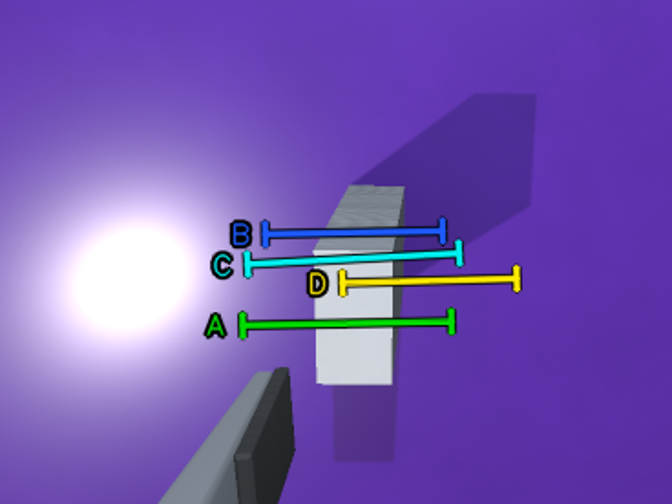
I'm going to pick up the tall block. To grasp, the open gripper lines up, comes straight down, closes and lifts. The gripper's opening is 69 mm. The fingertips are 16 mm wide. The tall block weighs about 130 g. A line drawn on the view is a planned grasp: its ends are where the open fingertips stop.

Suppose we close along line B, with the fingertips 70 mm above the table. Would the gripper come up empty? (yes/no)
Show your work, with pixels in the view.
Open fingertips: [265, 234] and [442, 231]
Way in: clear.
The fingers overlap it by 38 mm from their tips.
Width at the pads: 26 mm
Once gripped, the pads press on it head-on.
Weight: about 130 g
Center of mass: [367, 269], 22 mm horizontally from the middle of where it's gripped
The pads can hold that.
Answer: no
